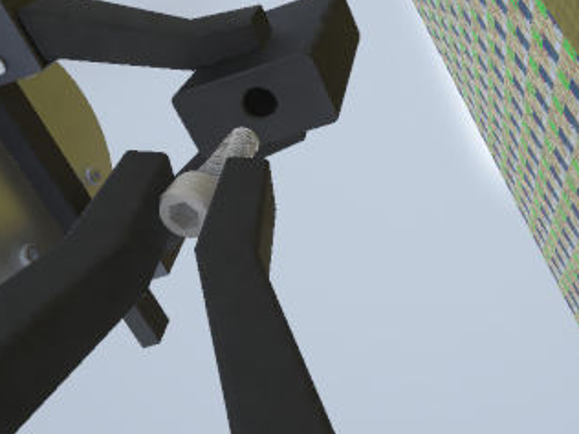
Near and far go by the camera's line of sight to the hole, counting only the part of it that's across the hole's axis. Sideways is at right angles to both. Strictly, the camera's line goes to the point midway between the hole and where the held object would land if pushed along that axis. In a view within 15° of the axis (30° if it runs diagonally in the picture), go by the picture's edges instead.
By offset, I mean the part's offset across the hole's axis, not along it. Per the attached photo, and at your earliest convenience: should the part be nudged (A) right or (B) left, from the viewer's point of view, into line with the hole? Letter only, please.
B

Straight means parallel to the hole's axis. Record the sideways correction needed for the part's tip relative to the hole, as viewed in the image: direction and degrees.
Left, 6°

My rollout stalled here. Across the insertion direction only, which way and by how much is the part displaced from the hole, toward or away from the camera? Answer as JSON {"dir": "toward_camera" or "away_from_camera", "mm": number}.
{"dir": "away_from_camera", "mm": 2}

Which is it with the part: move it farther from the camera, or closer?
Move it closer to the camera, 2 mm.

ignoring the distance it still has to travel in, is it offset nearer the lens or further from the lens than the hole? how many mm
further from the lens, 2 mm
